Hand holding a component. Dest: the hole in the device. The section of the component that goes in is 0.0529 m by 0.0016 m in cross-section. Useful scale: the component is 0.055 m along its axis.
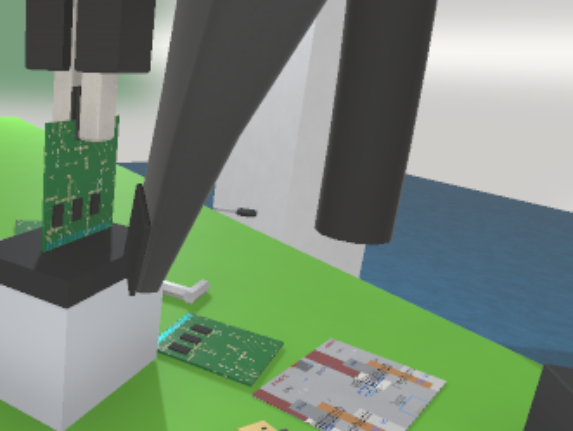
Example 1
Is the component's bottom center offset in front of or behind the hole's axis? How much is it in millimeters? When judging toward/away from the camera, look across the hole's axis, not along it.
Unclear from this view: somewhere between 9.0 mm in front and 2.0 mm behind. A closer look or another angle would help.
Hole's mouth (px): [79, 238]
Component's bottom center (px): [79, 238]
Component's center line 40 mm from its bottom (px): [83, 152]
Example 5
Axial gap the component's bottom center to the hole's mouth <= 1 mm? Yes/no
Yes
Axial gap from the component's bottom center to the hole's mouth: 0.2 mm
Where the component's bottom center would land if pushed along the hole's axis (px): [79, 238]
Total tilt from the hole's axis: 0 deg
